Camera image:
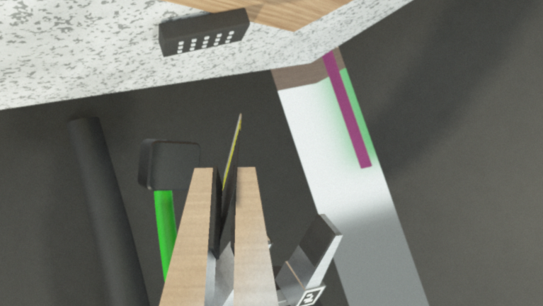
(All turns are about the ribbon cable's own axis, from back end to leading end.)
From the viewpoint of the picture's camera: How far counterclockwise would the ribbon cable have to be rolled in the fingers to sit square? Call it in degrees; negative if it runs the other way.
15

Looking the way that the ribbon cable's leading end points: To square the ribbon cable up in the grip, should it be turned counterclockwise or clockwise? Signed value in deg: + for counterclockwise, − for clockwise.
15
